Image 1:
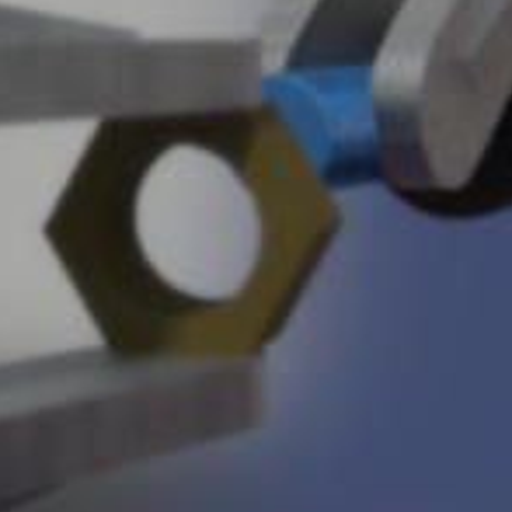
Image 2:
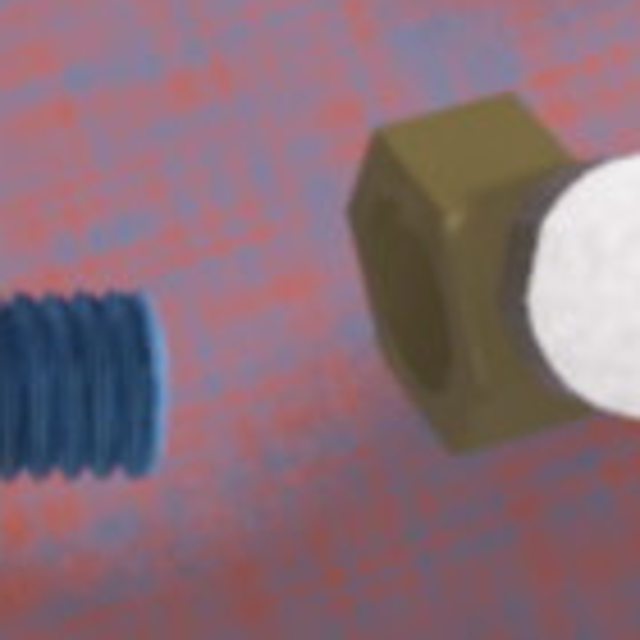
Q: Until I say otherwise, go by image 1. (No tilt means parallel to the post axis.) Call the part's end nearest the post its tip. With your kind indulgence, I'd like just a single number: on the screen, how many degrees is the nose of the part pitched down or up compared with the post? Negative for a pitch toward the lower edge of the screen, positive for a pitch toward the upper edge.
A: +2°

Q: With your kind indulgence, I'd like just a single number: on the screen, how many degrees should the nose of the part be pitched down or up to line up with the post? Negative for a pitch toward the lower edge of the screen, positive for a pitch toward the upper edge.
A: -2°

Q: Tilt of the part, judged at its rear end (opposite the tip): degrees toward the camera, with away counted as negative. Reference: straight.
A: 14°

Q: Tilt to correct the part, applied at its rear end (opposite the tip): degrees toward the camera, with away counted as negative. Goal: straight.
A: -14°

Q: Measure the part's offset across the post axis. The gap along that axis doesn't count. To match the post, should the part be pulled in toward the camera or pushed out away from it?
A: Pushed out

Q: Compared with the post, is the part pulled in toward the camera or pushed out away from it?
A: Pulled in

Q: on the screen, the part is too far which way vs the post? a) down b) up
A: a
